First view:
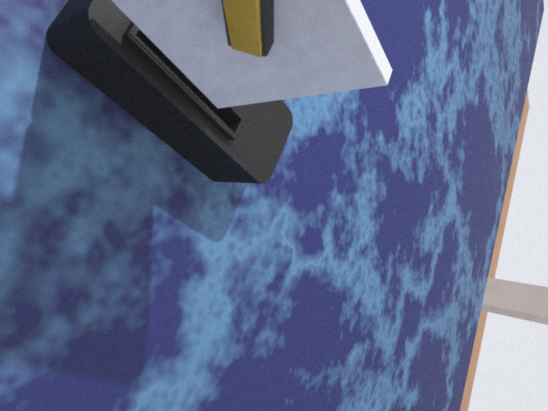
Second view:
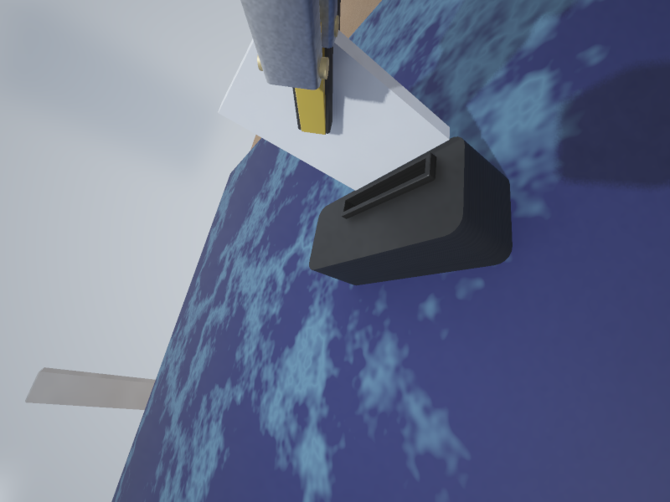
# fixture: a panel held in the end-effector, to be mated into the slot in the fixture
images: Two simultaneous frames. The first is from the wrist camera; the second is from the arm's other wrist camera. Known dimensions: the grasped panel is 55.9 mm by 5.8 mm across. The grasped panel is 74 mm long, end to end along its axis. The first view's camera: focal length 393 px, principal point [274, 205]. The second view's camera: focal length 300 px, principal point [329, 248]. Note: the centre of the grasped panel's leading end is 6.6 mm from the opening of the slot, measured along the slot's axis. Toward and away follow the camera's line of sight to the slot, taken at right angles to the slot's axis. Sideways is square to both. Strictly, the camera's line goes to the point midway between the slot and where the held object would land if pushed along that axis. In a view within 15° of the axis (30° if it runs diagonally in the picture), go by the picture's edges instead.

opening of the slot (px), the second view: [378, 188]
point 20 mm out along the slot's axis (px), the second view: [348, 170]
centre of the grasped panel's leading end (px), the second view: [395, 164]
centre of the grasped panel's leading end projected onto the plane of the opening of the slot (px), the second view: [405, 170]
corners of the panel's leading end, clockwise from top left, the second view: [357, 181], [450, 127], [449, 139], [355, 190]

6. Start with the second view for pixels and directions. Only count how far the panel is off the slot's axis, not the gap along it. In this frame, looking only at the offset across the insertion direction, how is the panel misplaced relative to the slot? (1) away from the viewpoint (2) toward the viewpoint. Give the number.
2

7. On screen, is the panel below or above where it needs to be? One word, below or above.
above
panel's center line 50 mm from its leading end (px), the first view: [276, 20]
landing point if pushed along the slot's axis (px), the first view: [161, 55]
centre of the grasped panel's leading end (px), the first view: [171, 52]
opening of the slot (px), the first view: [196, 82]
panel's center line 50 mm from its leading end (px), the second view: [303, 101]
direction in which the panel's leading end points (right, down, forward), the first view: [-0.76, -0.07, 0.64]
